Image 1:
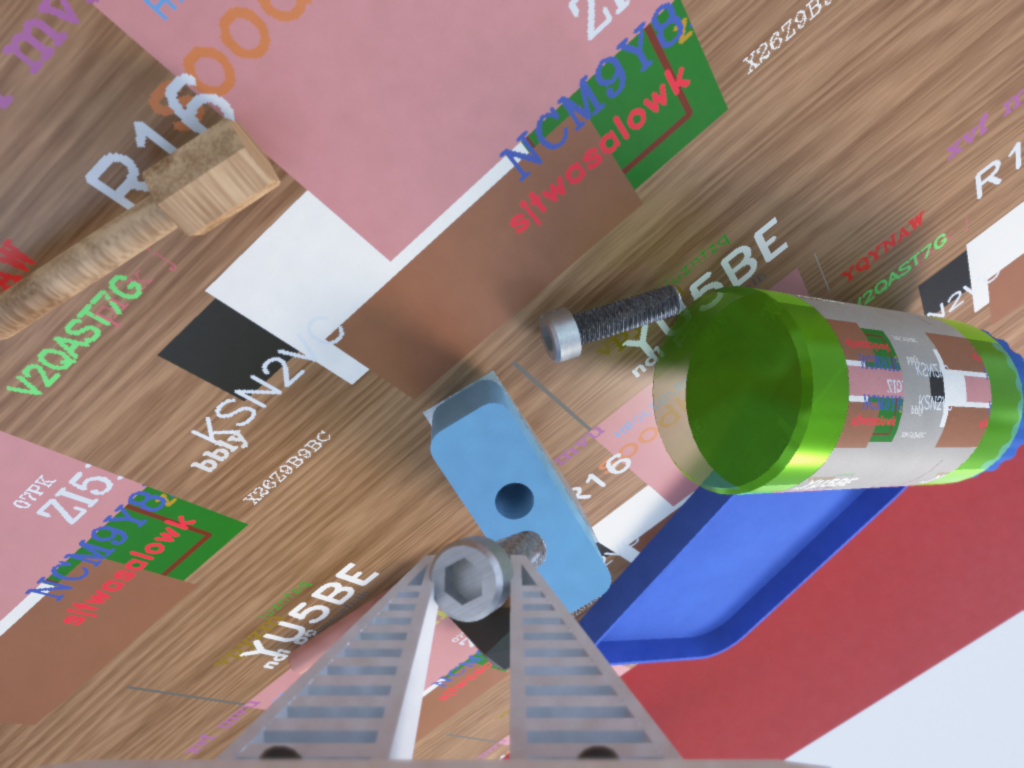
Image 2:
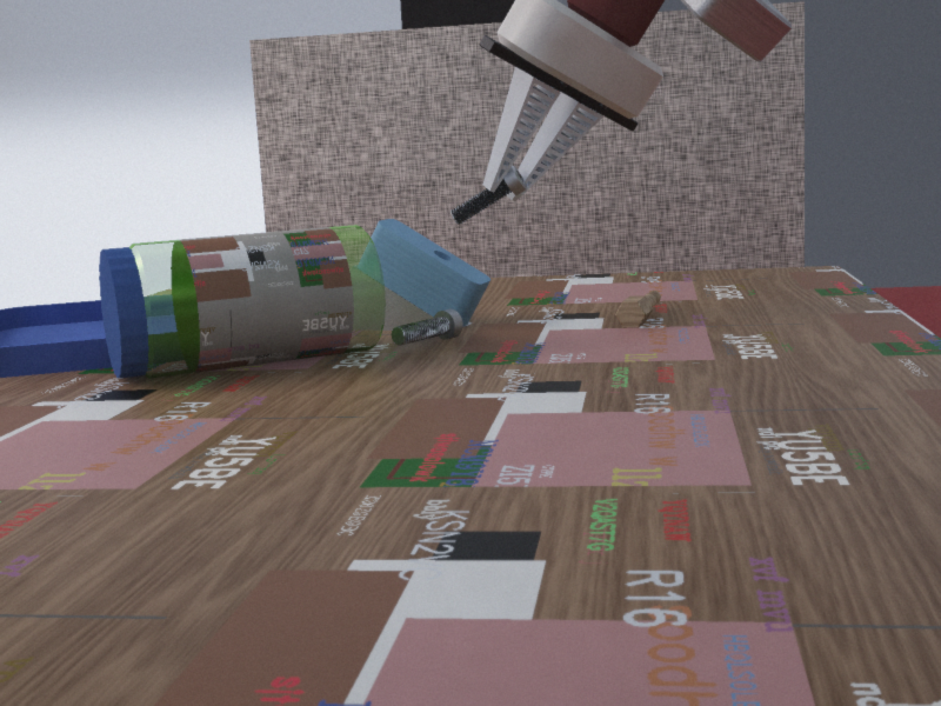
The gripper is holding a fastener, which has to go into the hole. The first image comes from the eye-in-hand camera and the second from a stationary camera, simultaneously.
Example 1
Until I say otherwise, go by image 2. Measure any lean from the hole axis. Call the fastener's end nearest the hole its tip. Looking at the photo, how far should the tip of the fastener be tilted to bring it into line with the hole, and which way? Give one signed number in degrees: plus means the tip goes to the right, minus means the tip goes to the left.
30.5°
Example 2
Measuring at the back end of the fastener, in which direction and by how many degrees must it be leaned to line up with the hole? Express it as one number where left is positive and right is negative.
+30.5°
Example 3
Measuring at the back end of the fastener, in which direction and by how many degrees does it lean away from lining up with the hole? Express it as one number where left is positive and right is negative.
-30.5°
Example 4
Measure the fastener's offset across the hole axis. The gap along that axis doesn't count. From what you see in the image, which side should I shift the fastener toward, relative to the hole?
The right
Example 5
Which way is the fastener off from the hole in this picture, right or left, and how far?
Left, 3.6 mm
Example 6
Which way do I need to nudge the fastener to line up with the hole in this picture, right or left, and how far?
Right, 3.6 mm
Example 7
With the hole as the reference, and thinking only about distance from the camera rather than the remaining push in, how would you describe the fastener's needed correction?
Closer to the camera
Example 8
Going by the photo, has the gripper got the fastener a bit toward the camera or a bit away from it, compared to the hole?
A bit away from the camera, 1.9 mm.
